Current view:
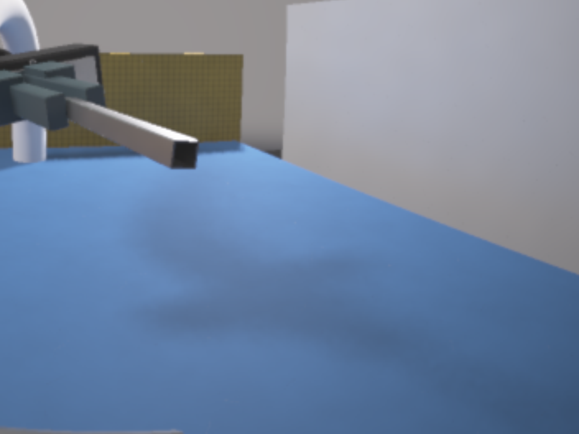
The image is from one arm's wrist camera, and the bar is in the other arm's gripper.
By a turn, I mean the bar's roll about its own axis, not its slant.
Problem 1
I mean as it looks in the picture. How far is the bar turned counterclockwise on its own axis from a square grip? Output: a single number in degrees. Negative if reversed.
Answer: -15

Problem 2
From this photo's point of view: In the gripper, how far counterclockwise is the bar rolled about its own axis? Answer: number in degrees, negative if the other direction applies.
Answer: -15

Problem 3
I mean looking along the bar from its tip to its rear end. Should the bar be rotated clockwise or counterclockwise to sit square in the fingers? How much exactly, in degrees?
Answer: counterclockwise, 15 degrees

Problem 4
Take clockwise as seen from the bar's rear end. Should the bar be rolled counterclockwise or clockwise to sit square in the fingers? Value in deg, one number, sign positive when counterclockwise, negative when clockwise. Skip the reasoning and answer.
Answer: -15
